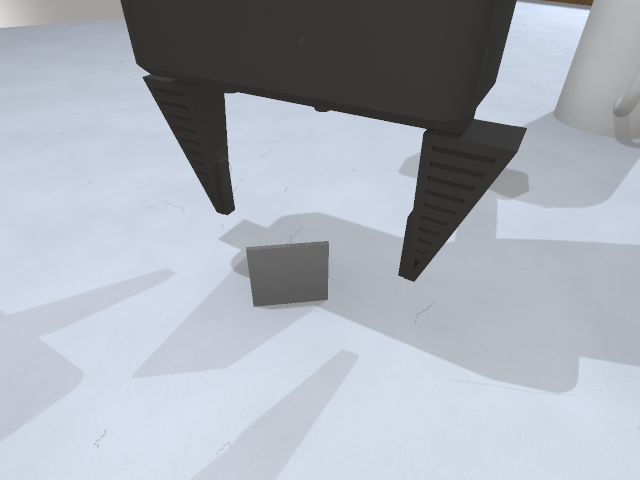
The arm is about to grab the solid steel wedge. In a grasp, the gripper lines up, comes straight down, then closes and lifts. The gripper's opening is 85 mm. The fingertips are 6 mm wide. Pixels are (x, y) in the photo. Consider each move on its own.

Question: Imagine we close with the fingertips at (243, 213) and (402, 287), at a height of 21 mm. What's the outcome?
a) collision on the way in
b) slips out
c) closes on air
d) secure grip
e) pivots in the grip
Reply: b

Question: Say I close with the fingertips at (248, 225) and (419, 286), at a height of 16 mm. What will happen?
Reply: It slips out of the fingers as they lift.
